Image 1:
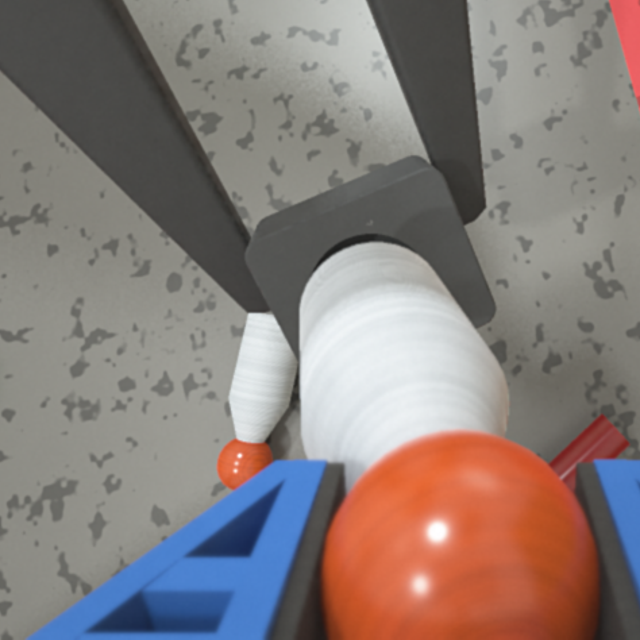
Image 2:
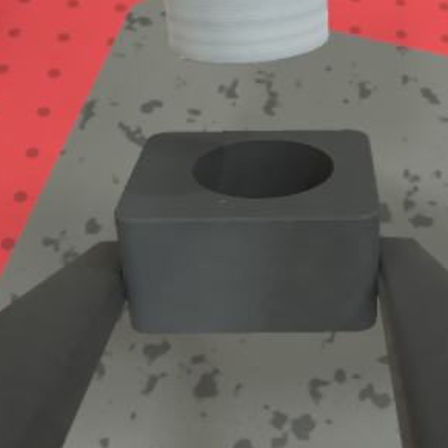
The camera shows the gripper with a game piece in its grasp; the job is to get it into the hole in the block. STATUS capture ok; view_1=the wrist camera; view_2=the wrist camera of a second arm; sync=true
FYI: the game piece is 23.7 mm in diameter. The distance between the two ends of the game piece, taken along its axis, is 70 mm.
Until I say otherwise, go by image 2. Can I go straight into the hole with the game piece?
No. Tilt the game piece's rear end 2° right, pivoting on its leading end. Shift the game piece 1 mm right and 4 mm to the far side. Then slide it straight in.
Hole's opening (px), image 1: (370, 292)
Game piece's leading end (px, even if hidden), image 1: (374, 311)
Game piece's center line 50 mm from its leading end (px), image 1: (436, 500)
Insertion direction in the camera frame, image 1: [-0.20, -0.23, 0.95]
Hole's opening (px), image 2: (263, 166)
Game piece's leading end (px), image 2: (250, 43)
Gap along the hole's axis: 22 mm
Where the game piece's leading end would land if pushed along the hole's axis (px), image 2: (257, 177)
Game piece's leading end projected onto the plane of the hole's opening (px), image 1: (365, 272)

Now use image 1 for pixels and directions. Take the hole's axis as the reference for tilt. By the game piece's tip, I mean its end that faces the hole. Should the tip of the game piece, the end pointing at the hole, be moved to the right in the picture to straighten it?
Yes

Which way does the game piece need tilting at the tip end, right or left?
Right
